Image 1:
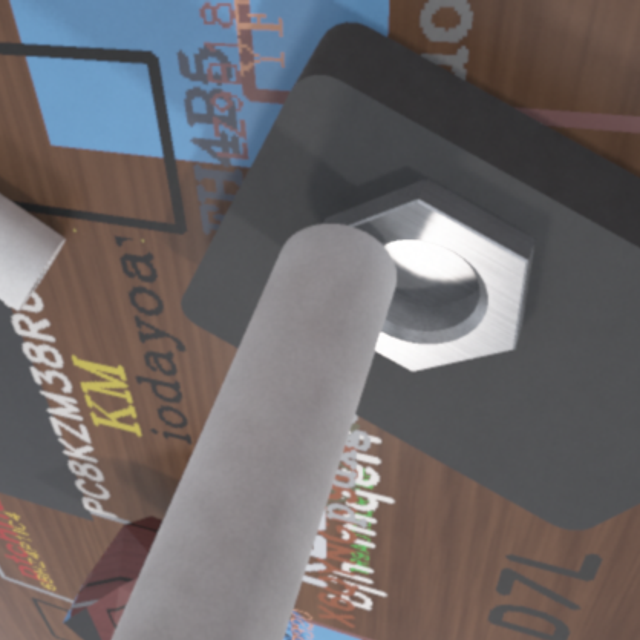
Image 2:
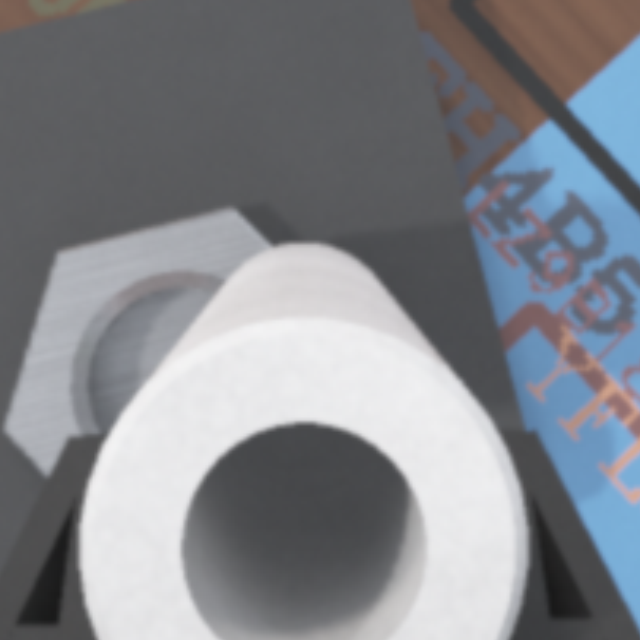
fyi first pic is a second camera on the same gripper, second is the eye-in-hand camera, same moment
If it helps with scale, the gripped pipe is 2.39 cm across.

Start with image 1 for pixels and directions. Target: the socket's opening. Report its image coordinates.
(414, 294)
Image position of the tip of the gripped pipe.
(336, 272)
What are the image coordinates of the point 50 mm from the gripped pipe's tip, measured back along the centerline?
(265, 459)
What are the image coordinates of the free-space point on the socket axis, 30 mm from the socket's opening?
(372, 403)
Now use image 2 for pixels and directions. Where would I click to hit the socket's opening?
(181, 383)
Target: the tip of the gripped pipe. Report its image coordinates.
(302, 338)
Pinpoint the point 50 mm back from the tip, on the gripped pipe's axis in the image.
(303, 379)
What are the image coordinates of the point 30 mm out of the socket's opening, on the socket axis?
(170, 390)
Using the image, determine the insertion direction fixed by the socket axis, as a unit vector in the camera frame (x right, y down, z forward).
[-0.03, 0.19, 0.98]
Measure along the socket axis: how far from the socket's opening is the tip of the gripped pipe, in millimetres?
3.8 mm
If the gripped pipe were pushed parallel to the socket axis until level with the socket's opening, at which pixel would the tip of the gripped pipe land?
(302, 338)
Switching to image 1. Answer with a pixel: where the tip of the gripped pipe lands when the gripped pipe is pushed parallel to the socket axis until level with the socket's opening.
(341, 260)
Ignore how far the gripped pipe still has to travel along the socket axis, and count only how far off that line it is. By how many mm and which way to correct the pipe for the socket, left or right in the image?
16.1 mm right
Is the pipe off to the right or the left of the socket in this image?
The left
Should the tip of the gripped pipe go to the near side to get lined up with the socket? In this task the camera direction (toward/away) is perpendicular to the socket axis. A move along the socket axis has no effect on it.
No
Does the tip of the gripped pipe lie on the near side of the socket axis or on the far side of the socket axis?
Near side
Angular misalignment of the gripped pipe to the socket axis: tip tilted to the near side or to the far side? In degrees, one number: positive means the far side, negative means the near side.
3
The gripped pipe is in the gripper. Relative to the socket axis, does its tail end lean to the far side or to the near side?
Near side
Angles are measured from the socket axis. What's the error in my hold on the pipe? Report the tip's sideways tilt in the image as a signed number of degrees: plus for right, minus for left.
-3°
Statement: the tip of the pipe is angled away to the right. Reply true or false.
false
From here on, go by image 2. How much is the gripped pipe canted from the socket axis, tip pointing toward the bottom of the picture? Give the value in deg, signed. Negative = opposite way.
-4
